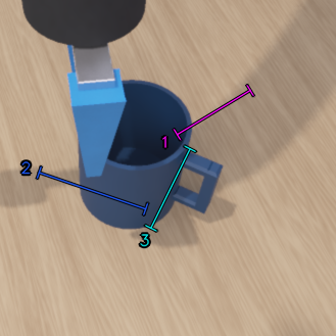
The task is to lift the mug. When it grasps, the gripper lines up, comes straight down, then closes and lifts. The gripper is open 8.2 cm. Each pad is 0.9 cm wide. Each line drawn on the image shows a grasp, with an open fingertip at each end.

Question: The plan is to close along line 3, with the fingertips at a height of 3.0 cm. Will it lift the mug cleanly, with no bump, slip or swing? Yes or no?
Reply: Yes
